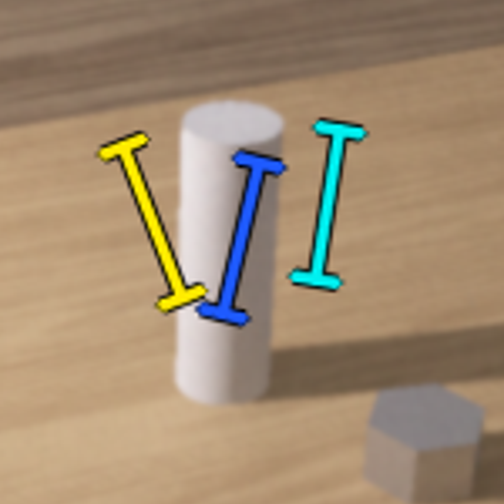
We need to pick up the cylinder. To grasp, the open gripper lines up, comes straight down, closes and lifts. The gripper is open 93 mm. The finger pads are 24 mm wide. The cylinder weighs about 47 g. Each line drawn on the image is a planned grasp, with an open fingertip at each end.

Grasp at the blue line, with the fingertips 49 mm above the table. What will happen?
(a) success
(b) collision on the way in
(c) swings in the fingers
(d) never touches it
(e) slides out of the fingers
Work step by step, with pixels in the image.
Open fingertips: (223, 313) and (259, 162)
Way in: clear.
The fingers overlap it by 36 mm from their tips.
Width at the pads: 27 mm
Once gripped, the pads press on it head-on.
Weight: about 47 g
Center of mass: (227, 256), 5 mm horizontally from the middle of where it's gripped
The pads can hold that.
Answer: a
